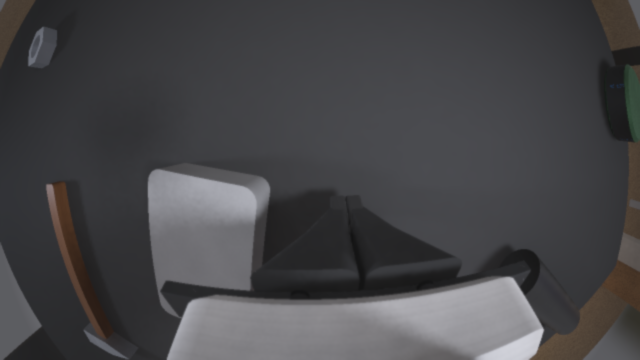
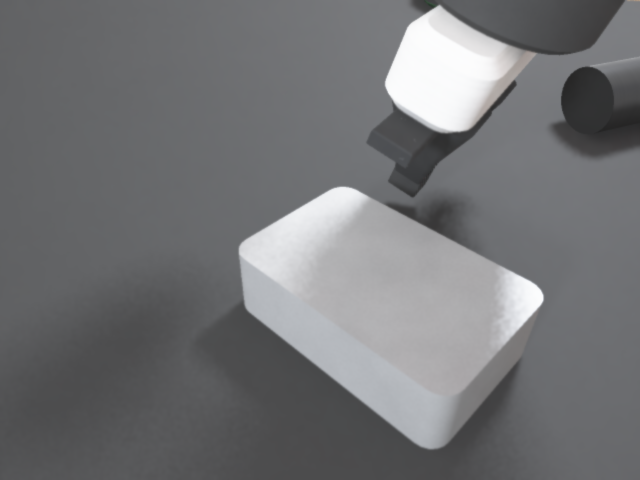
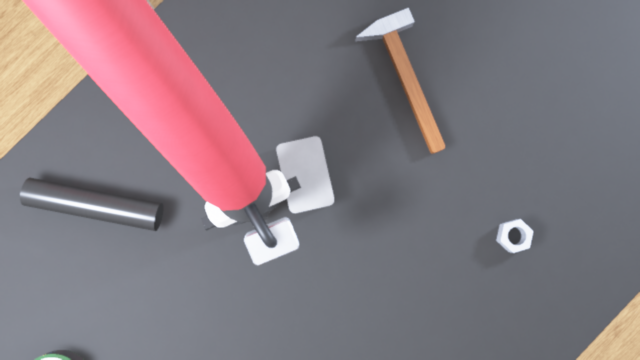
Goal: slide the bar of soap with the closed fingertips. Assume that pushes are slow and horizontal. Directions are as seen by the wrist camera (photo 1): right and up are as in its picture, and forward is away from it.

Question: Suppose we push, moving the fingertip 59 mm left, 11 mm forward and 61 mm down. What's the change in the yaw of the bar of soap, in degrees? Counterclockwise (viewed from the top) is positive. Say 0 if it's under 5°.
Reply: -19
